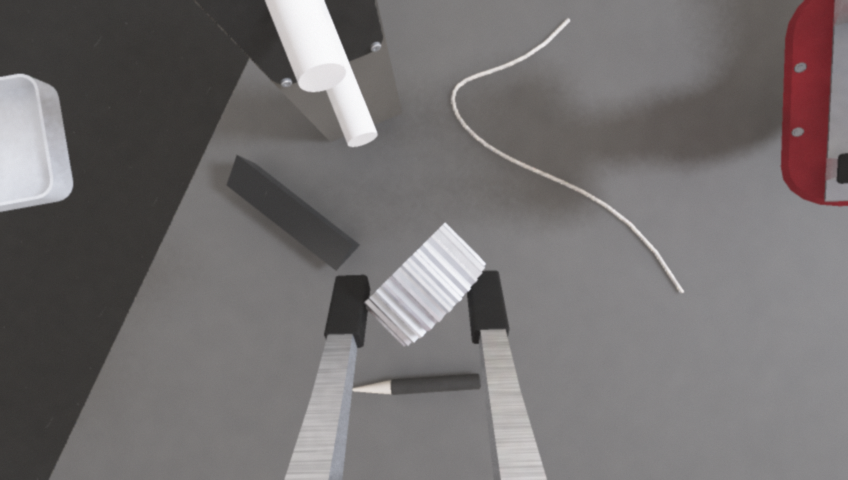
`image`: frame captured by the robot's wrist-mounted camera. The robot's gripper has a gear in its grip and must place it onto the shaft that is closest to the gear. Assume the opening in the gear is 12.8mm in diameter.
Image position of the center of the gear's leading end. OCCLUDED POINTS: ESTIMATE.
[404, 263]

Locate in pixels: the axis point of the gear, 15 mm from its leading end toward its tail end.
[434, 293]

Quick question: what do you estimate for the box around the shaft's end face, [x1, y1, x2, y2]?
[347, 132, 377, 146]

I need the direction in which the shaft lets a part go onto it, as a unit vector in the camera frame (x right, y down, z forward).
[-0.37, -0.93, 0.01]

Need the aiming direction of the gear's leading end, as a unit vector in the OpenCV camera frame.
[-0.70, -0.71, -0.01]

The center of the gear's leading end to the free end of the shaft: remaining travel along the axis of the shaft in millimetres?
50.0 mm

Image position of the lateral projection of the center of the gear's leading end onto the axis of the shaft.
[410, 259]

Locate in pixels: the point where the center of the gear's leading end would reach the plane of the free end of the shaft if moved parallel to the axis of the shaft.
[351, 130]

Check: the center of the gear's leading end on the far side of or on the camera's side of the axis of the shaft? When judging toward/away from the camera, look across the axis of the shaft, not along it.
Camera's side

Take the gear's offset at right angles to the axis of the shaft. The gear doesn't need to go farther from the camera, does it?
Yes, it does.

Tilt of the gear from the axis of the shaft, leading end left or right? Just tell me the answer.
Left

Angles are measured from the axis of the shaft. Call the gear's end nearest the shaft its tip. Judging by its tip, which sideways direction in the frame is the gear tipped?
Left

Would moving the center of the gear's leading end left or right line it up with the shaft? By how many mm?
Right, 2.7 mm

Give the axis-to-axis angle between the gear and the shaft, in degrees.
23 degrees
